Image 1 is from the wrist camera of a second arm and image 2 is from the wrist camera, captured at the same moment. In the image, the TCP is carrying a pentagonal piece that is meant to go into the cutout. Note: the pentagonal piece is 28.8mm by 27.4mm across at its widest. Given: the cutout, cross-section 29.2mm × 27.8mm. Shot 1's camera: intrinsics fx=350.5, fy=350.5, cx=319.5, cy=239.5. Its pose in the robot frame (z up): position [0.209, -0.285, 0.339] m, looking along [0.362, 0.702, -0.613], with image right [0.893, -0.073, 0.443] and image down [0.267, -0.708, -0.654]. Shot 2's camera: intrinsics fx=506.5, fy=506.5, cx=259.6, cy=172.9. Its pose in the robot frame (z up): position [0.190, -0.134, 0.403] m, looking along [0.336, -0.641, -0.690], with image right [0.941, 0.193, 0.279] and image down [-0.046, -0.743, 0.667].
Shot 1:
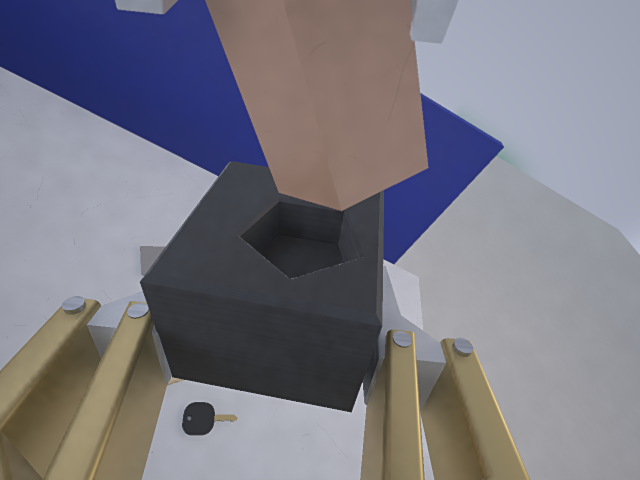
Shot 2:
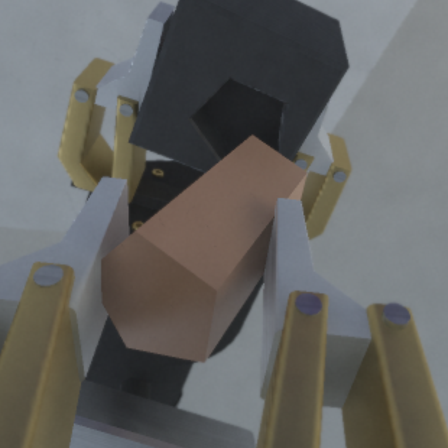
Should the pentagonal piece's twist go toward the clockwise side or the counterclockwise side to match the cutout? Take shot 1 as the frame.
counterclockwise
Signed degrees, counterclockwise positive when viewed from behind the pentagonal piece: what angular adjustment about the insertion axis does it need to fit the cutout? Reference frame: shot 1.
+2
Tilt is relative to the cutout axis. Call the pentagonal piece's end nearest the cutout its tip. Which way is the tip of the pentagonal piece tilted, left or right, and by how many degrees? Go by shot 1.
Right, 22 degrees
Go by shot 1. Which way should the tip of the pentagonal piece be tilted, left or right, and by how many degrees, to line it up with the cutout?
Left, 22 degrees
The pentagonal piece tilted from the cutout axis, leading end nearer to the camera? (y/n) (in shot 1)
yes
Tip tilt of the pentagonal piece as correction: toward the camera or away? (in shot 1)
As correction, the tip should be tilted 4° away from the camera.
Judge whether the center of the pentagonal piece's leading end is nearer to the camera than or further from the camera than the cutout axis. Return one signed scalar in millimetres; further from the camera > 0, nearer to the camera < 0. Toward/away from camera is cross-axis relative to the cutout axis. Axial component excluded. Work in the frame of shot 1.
-4
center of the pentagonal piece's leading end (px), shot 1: [351, 169]
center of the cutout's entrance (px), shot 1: [303, 232]
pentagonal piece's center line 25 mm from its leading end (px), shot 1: [317, 28]
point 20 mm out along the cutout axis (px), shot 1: [310, 158]
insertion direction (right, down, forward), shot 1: [-0.10, 0.76, 0.64]
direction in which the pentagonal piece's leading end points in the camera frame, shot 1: [0.27, 0.79, 0.55]
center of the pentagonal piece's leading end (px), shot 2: [259, 186]
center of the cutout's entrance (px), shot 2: [241, 125]
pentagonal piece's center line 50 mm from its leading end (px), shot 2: [164, 289]
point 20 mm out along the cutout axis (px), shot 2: [235, 162]
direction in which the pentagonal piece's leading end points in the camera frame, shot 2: [0.37, -0.38, 0.85]
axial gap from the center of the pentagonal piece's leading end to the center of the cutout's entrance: 21 mm
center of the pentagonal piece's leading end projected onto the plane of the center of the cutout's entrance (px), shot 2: [262, 145]
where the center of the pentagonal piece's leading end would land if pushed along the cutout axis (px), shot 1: [337, 248]
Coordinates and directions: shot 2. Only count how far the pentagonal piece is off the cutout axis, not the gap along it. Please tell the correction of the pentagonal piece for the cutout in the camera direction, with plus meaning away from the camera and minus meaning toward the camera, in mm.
-6 mm
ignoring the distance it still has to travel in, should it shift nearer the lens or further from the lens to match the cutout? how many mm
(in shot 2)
nearer the lens, 6 mm
